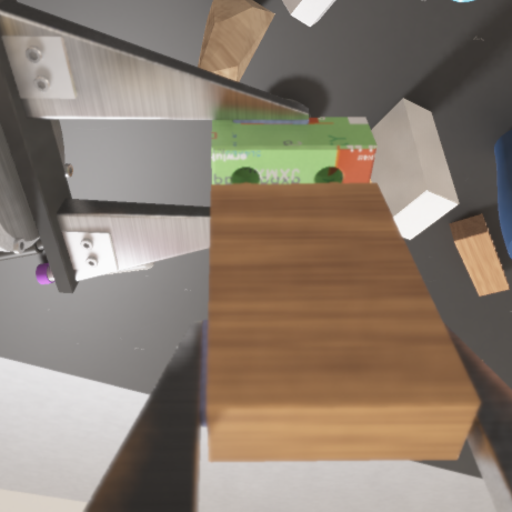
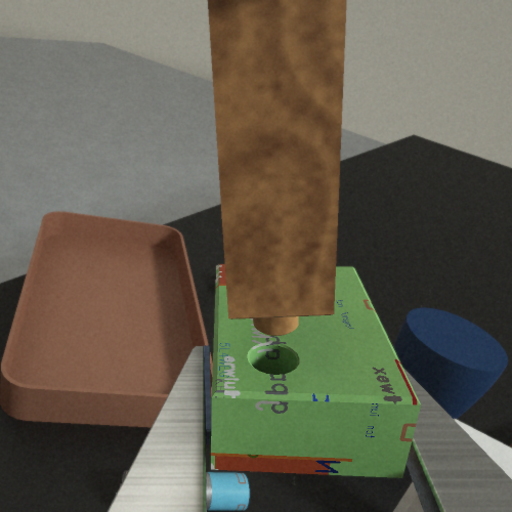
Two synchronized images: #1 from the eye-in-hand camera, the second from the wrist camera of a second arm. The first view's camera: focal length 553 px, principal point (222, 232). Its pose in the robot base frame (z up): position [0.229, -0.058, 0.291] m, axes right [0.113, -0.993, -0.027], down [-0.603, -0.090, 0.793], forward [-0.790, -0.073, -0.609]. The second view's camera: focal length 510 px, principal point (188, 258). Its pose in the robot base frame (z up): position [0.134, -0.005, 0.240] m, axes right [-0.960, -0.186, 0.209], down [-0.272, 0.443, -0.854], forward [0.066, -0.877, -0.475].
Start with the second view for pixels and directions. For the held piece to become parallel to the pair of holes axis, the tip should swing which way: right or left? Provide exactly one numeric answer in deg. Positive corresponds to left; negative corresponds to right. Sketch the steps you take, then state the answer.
Tip at (270, 290)
30 mm back along its center line: (266, 118)
If it were straight, that would be at (282, 118)
The difference has a component of 16.0 px left
At about 6.69 px/mm, that's 16.0 / 6.69 = 2.4 mm
Its tail end leans asin(2.4 / 30) = 5° that way, so its tip points right
Answer: 5
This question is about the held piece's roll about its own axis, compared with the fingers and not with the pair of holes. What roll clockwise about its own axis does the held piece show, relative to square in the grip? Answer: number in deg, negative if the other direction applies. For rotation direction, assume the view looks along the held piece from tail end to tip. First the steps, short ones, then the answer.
Across its tip, its midline runs from (250, 291) to (289, 289)
Square in the fingers, that would run from (250, 291) to (289, 289)
So it's rolled about 0°
Answer: 0
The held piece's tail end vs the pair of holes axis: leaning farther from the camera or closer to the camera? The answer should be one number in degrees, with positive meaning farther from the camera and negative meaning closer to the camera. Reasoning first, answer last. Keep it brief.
Tip at (270, 290)
30 mm back along its center line: (266, 118)
If it were straight, that would be at (282, 118)
The difference has a component of 0.0 px farther from the camera
At about 1.35 px/mm, that's 0.0 / 1.35 = 0.0 mm
Its tail end leans asin(0.0 / 30) = 0° that way
Answer: 0
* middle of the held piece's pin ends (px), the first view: (288, 193)
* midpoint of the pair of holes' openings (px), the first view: (287, 179)
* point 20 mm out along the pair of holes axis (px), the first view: (294, 226)
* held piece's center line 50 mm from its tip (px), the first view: (317, 332)
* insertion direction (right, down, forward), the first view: [0.00, -0.64, 0.77]
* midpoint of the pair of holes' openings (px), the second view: (268, 319)
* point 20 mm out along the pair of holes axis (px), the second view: (275, 218)
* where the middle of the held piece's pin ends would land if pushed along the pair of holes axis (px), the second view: (268, 320)
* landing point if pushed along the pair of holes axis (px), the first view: (286, 179)
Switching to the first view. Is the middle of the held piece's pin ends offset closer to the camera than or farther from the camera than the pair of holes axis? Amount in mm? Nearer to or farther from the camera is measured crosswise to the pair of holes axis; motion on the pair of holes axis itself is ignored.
0.0 mm
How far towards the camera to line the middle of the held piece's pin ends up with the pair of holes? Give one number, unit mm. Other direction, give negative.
0.0
